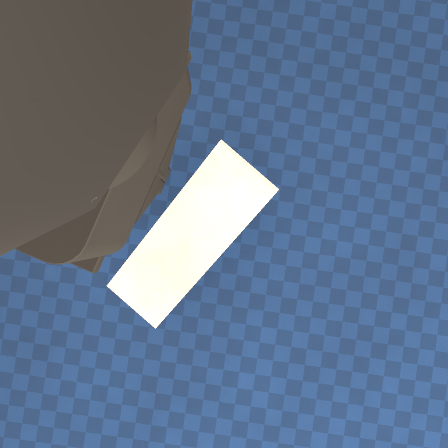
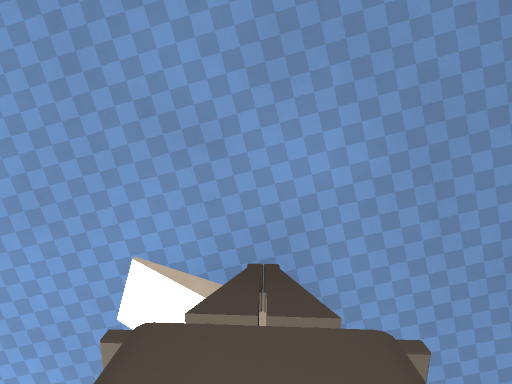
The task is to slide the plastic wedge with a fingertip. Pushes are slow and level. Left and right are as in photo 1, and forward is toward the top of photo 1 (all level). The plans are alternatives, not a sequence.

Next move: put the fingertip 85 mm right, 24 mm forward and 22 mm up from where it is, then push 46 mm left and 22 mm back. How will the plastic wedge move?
It slides, and turns counterclockwise by about 10° (seen from above).

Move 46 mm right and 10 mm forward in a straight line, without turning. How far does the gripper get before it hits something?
About 15 mm

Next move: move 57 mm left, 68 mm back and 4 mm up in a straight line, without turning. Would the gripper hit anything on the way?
No

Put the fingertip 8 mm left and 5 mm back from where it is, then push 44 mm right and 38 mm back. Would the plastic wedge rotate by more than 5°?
Yes.

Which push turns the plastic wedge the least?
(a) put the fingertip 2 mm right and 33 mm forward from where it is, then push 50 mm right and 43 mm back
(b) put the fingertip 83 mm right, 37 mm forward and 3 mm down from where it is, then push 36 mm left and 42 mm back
(b)

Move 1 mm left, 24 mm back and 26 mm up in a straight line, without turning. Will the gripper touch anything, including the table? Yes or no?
No

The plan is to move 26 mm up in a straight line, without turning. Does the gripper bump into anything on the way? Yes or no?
No

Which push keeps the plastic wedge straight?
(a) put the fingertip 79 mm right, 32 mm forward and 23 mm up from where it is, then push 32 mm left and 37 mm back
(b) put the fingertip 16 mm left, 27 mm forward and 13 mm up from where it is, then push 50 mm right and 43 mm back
(a)
